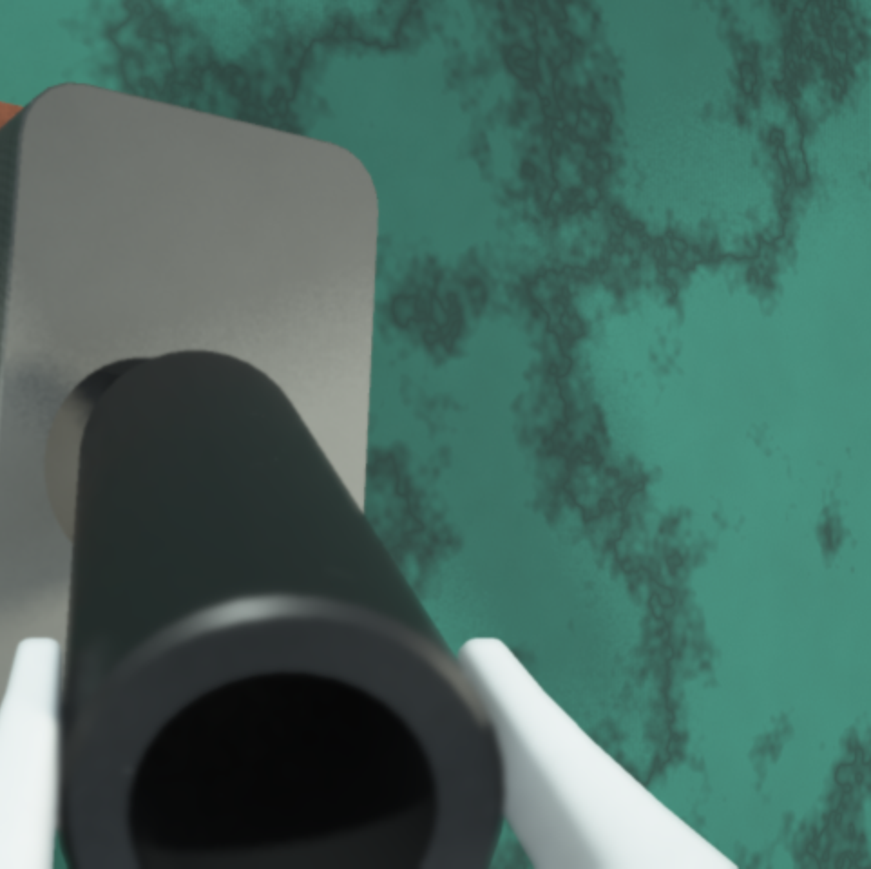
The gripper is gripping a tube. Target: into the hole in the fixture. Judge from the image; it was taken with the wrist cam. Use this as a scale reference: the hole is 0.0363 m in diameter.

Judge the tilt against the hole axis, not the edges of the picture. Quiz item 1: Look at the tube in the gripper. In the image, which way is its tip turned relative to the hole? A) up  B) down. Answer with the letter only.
A
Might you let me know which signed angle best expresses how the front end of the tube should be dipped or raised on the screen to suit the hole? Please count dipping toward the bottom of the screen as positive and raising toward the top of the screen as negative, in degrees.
+17°
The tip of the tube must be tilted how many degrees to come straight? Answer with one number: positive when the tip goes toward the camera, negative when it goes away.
+26°
